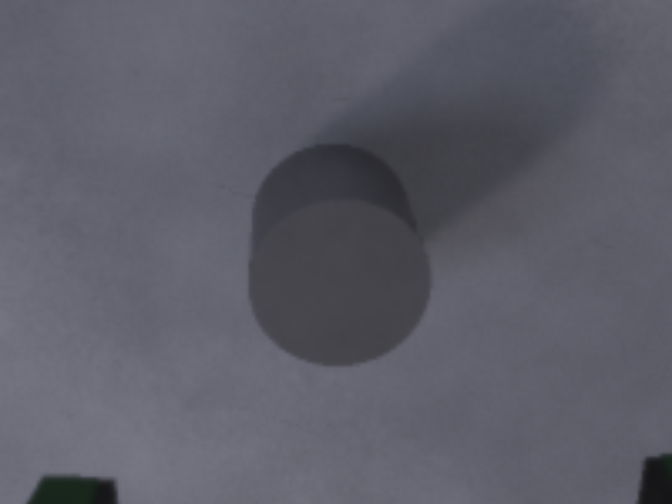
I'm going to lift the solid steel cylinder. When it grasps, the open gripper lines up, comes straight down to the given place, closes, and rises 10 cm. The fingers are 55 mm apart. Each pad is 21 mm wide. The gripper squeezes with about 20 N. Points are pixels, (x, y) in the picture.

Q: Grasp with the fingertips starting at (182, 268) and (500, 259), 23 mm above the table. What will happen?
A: It's held firmly, and lifts cleanly.
